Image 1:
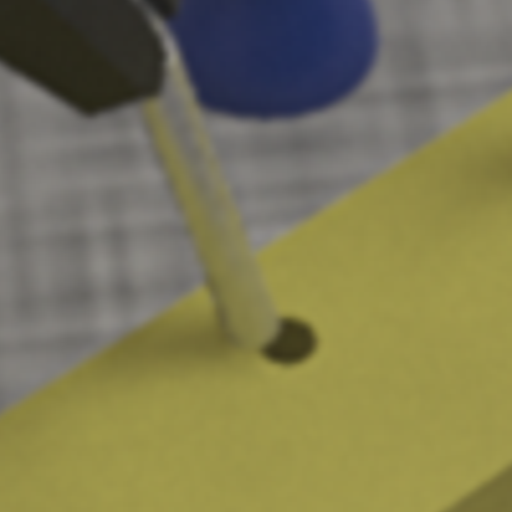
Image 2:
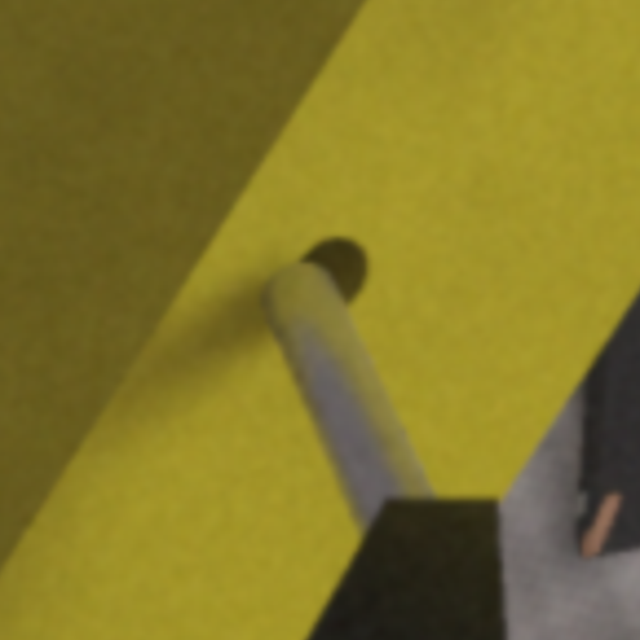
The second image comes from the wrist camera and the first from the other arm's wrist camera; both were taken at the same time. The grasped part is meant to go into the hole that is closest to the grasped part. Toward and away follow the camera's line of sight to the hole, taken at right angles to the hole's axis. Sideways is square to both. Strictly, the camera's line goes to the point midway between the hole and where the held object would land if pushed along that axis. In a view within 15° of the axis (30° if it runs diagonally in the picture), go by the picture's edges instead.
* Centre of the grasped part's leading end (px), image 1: x=254, y=330
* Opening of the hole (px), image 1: x=286, y=340
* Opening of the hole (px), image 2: x=331, y=276
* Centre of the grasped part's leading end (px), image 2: x=297, y=293
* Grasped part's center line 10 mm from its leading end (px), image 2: x=342, y=393
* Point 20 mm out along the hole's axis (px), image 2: x=541, y=453
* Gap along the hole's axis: 1 mm
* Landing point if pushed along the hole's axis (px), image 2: x=292, y=288
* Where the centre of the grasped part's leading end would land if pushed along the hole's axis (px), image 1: x=254, y=335
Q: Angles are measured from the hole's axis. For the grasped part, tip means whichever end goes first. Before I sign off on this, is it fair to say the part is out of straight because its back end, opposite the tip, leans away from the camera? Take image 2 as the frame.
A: No
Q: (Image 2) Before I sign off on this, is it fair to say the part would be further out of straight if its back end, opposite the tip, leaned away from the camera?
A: No
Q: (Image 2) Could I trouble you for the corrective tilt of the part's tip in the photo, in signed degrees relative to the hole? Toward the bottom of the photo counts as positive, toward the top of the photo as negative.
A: +12°
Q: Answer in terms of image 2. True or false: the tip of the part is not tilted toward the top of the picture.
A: False
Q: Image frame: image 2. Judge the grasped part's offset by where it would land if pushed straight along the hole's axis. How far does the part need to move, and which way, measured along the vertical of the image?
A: 2 mm toward the top
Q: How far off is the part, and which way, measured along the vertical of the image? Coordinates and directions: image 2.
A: 2 mm toward the bottom
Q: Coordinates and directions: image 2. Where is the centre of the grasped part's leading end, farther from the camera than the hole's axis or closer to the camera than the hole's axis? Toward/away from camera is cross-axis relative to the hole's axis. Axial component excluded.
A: Closer
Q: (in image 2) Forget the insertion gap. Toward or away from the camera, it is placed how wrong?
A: Too much toward the camera
